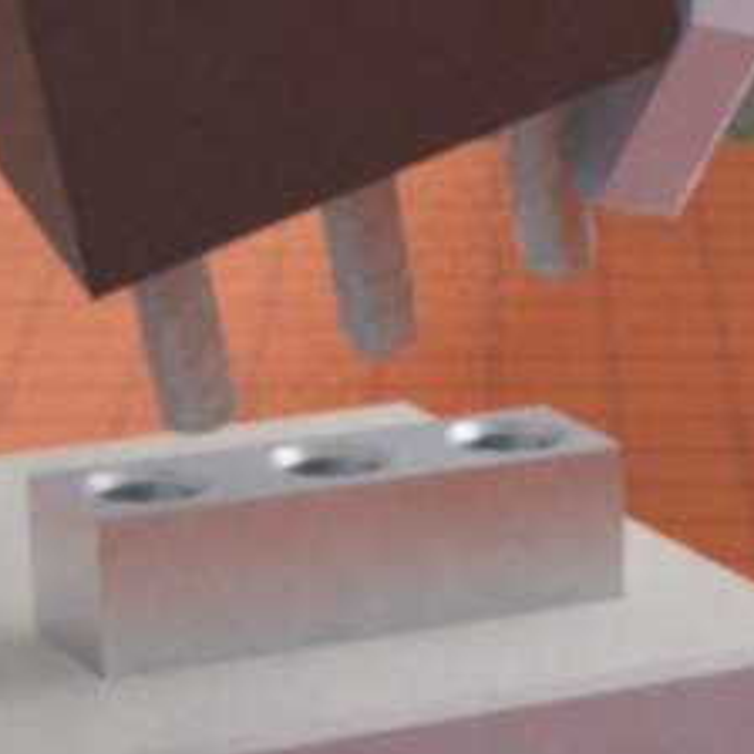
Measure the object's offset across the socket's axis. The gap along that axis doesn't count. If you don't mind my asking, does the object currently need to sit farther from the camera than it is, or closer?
farther
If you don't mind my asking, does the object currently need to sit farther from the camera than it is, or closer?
farther
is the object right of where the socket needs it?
yes
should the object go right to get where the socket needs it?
no
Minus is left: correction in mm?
-3.2 mm
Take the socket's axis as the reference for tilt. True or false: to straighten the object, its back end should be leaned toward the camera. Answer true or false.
false
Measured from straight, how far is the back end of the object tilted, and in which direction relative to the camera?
31°, toward the camera
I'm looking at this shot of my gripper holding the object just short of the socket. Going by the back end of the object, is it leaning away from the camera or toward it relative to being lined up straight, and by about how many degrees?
Toward the camera, 31°
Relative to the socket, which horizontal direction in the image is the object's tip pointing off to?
Right
